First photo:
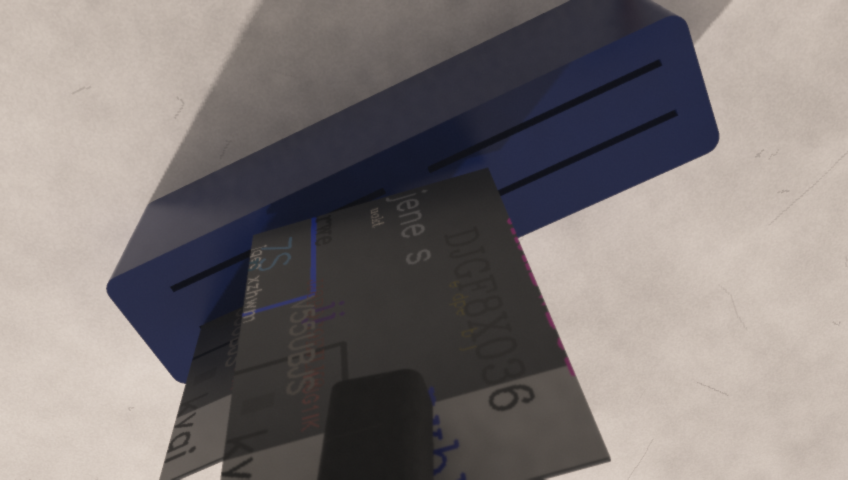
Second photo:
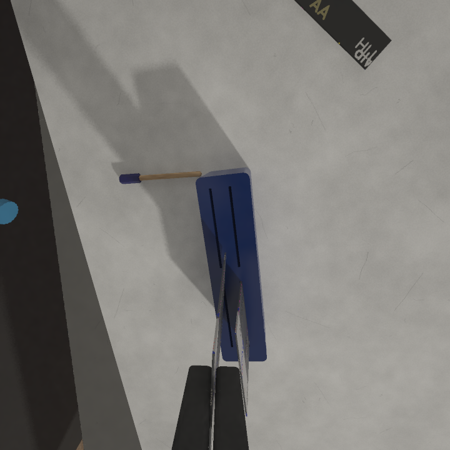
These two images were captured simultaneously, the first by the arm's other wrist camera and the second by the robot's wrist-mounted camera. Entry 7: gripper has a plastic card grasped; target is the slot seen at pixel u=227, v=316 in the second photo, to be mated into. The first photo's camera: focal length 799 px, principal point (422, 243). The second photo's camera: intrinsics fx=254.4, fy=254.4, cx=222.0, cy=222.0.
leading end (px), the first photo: (370, 202)
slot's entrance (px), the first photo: (276, 241)
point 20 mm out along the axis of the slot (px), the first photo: (269, 286)
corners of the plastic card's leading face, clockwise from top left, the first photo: (259, 232), (481, 168), (482, 172), (260, 236)
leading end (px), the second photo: (223, 288)
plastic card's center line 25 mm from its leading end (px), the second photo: (221, 311)
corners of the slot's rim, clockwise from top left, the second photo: (221, 283), (224, 282), (233, 346), (230, 346)
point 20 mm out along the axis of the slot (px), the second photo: (224, 335)
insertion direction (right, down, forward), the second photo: [0.12, -0.28, 0.95]
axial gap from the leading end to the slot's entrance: 2.3 mm
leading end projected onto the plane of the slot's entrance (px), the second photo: (224, 286)
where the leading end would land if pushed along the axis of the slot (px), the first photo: (370, 198)
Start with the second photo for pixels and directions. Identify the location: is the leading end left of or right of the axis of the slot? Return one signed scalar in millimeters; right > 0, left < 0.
-6.3
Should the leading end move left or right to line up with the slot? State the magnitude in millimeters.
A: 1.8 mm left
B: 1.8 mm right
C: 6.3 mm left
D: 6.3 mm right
D
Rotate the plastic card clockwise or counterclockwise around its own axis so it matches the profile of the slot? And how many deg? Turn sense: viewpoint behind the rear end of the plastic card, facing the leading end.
10° counterclockwise
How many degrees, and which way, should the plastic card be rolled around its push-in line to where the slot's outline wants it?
10° counterclockwise.
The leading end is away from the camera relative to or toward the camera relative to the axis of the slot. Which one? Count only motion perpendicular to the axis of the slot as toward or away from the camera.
toward
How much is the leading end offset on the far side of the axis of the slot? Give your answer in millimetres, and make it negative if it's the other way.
-22.8
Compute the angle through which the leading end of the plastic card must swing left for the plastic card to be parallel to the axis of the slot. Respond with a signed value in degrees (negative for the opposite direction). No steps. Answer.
-3
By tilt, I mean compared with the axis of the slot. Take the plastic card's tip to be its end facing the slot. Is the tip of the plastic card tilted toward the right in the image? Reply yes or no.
no
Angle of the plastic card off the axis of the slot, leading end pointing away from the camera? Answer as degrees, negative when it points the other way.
1
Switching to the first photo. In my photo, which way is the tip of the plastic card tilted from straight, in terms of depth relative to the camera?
Toward the camera
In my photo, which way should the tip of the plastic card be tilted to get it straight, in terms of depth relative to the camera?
Away from the camera
